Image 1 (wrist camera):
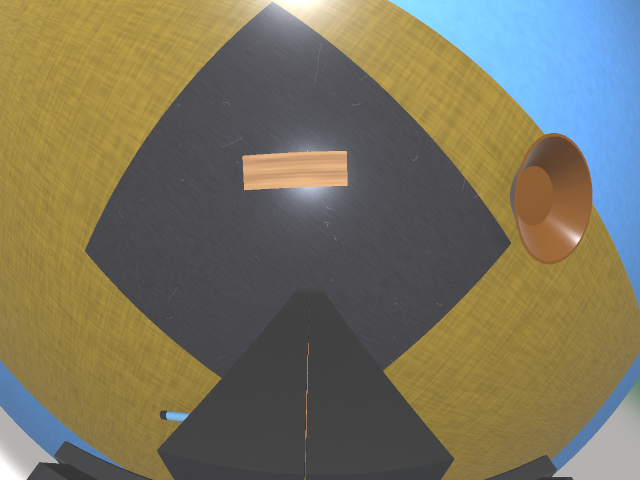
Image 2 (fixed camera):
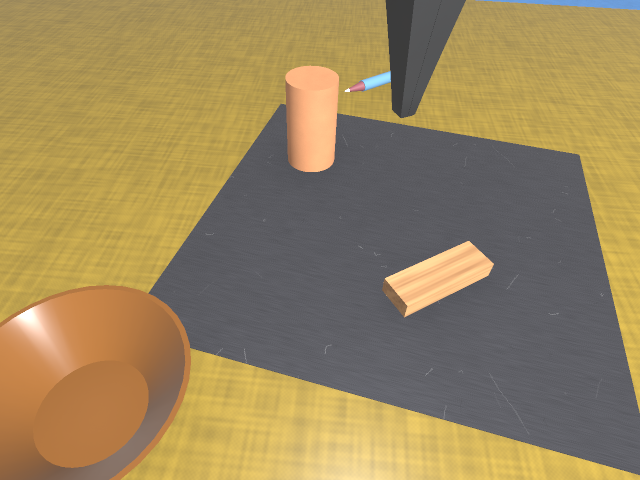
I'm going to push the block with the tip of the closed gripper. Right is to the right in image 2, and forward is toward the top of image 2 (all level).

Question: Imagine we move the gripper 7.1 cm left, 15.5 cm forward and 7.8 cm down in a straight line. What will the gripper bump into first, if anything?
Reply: The cylinder
